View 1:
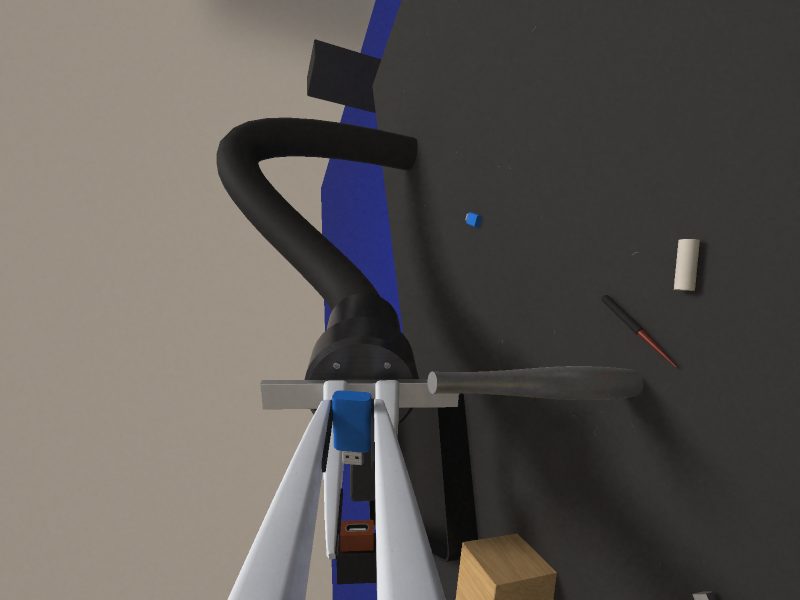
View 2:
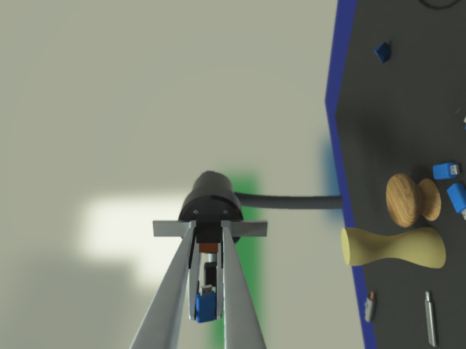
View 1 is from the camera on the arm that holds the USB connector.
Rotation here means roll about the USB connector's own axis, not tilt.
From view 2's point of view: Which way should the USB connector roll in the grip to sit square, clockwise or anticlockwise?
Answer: Clockwise

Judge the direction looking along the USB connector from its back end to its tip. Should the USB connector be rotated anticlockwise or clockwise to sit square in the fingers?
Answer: Anticlockwise

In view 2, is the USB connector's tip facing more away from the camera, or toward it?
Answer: Toward

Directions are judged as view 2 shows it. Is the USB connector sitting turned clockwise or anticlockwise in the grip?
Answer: Anticlockwise

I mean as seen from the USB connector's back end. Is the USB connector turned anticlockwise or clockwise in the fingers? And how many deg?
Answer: Clockwise, 12°
